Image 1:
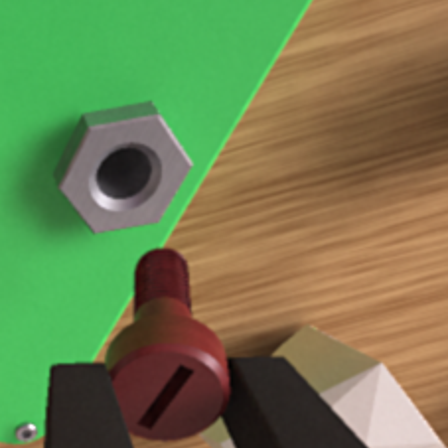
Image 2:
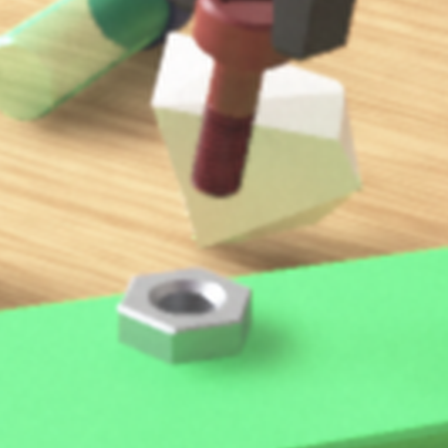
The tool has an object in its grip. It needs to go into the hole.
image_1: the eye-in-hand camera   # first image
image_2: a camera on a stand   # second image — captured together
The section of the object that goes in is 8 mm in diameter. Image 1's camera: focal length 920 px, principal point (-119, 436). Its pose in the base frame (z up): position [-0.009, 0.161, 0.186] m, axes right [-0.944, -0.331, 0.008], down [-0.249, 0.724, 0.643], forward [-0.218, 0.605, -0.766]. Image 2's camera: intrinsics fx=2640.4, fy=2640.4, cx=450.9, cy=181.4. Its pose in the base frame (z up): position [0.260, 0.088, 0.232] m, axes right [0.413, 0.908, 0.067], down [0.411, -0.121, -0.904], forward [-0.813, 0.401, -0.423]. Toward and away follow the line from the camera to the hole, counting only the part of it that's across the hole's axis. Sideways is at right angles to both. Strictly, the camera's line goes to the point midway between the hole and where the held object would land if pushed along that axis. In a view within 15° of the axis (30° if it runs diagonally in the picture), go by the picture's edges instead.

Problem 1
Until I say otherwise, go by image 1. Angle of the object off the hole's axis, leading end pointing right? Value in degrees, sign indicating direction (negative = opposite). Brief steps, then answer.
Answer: Leading end at (161, 269)
30 mm back along its center line: (164, 384)
If it were straight, that would be at (218, 389)
The difference has a component of 45.8 px left
At about 8.33 px/mm, that's 45.8 / 8.33 = 5.5 mm
Its rear end leans asin(5.5 / 30) = 11° that way, so its leading end points right
Answer: 11
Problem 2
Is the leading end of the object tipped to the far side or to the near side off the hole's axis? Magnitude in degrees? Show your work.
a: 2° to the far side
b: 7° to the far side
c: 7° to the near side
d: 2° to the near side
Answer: Leading end at (161, 269)
30 mm back along its center line: (164, 384)
If it were straight, that would be at (218, 389)
The difference has a component of 22.3 px to the near side
At about 6.01 px/mm, that's 22.3 / 6.01 = 3.7 mm
Its rear end leans asin(3.7 / 30) = 7° that way, so its leading end points to the far side
Answer: b
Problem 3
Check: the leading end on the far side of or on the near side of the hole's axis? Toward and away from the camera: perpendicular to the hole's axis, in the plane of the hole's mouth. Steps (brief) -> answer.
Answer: Image 1: leading end at (161, 269), hole at (125, 177)
Image 2: leading end at (215, 183), hole at (186, 297)
Let g be the gap along the axis, d the offset away from image 1's camera, and s the offset to the right in image 1
s ≈ -1.2 mm
In image 1 it looks 14.7 mm out along the axis: 0.47 g + 0.88 d + 0.01 s = 14.7
In image 2 it looks 16.9 mm out along the axis: 0.88 g + 0.44 d + 0.15 s = 16.9
Solving: g = 15.1 mm, d = 8.7 mm
Answer: Far side
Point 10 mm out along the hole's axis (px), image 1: (139, 206)
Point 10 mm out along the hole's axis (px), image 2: (187, 236)
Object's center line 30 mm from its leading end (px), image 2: (249, 14)
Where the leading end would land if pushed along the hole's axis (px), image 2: (212, 273)
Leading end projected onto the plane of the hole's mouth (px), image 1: (139, 223)
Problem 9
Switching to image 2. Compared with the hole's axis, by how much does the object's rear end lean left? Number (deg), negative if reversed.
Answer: -8
